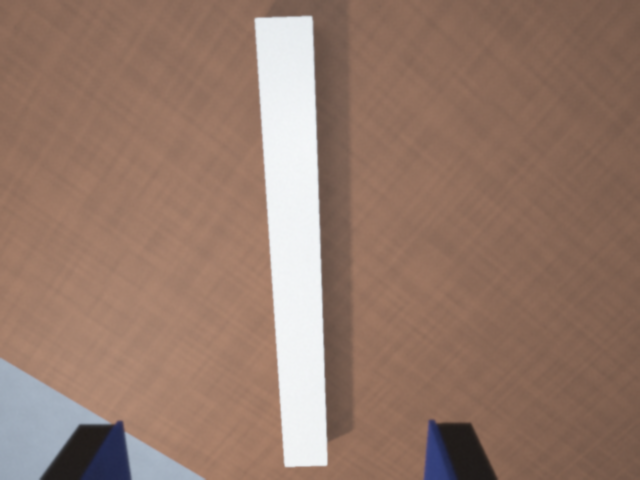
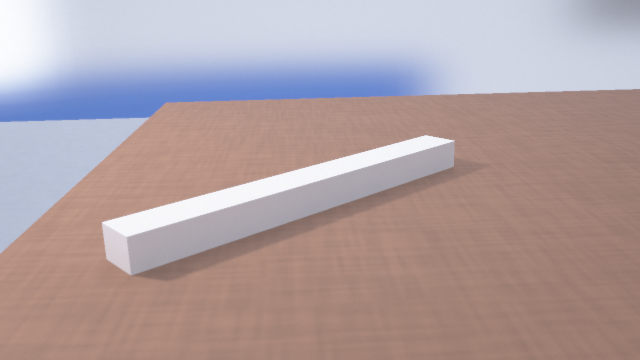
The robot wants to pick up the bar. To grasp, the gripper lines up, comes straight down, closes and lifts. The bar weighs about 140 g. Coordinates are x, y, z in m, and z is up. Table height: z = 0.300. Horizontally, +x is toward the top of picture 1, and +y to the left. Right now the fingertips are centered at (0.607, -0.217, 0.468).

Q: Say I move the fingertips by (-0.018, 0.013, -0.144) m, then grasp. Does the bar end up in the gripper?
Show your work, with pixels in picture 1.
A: Open fingertips: (207, 291) and (342, 290)
Their height above the table: 0.024 m
Way in: clear.
Between the pads: nothing. They close 0.003 m short of it.
Answer: No

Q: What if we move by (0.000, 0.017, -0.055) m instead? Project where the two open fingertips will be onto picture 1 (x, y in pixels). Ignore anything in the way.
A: (141, 343) and (347, 342)

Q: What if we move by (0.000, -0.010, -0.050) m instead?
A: (209, 349) and (420, 349)

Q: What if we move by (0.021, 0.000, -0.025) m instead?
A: (153, 332) and (411, 332)

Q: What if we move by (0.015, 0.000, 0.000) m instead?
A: (121, 403) and (429, 402)
